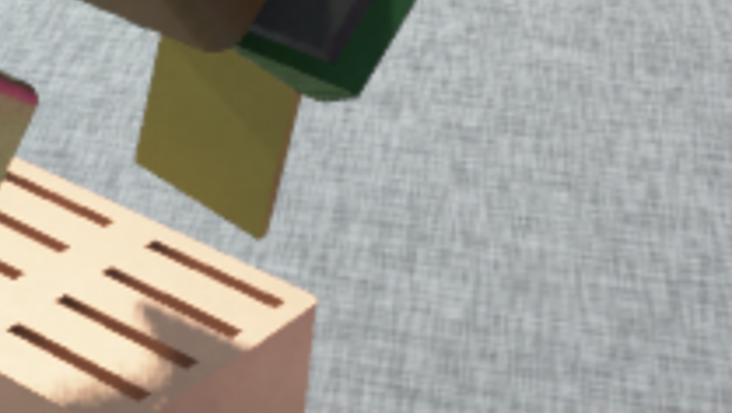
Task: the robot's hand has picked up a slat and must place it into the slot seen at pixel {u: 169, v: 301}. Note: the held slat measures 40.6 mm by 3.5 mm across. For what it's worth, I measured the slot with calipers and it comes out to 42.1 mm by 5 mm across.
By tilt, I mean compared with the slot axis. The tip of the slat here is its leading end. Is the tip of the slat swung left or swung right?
It's swung left.

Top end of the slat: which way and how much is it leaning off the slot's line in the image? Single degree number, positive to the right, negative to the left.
7°

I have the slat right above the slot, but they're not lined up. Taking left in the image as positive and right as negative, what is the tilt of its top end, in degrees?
-7°

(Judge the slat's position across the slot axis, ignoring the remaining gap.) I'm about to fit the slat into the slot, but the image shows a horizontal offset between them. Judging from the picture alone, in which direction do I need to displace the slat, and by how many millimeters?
Left, 5.4 mm.

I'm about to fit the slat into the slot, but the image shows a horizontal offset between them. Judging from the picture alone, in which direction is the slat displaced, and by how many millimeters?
Right, 5.4 mm.

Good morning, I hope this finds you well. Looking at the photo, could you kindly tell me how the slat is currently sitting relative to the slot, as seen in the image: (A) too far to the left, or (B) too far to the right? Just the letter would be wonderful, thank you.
B

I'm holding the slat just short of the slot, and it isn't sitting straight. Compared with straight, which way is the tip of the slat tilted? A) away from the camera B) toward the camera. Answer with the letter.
A

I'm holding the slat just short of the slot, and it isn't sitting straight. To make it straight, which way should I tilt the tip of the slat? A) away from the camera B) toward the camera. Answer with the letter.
B

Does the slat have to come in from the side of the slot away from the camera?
Yes
